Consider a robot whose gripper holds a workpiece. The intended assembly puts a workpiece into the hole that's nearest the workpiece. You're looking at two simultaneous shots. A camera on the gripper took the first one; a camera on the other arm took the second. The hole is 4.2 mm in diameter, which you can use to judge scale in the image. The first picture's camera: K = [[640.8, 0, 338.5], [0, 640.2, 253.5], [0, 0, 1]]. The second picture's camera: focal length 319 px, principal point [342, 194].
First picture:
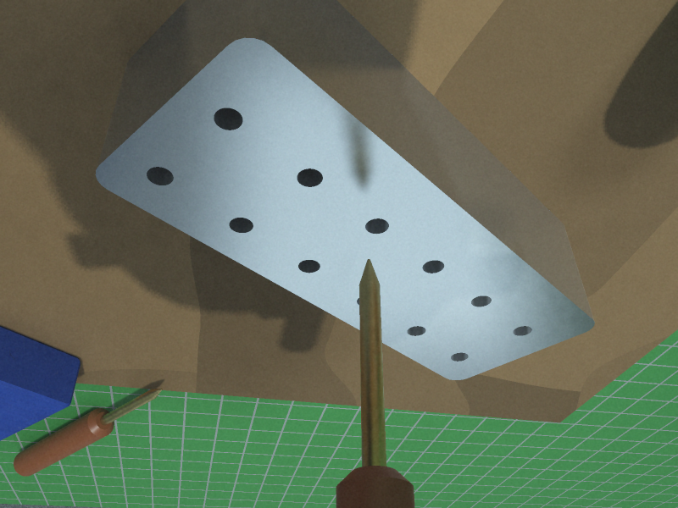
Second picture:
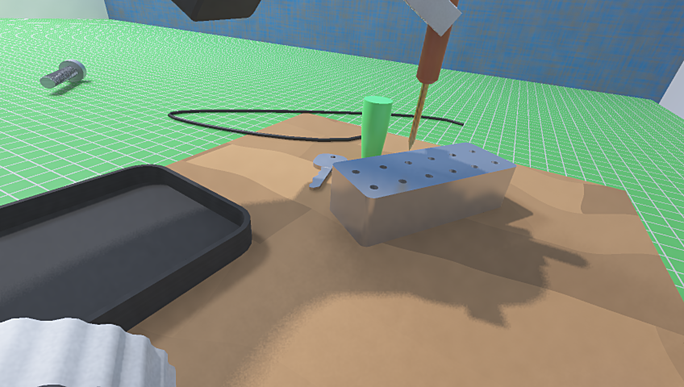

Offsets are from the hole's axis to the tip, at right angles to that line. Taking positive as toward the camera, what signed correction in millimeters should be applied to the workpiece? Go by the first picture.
-1.0 mm

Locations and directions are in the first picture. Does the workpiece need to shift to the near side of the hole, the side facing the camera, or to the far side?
far

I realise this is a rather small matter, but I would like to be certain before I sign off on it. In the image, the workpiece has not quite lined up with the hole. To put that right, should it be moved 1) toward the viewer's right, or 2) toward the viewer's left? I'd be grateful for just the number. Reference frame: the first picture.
1

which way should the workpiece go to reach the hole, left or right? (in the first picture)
right

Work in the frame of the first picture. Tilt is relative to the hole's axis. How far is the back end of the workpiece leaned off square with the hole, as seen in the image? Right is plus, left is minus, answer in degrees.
-2°

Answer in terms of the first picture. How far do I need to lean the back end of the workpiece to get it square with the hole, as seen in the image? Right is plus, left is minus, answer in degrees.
2°

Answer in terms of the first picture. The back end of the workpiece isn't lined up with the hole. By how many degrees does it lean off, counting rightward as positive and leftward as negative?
-2°

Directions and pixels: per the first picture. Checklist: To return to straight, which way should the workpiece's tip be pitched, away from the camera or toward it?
The tip should be pitched 2° away from the camera.

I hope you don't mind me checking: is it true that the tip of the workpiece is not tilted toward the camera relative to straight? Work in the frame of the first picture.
No
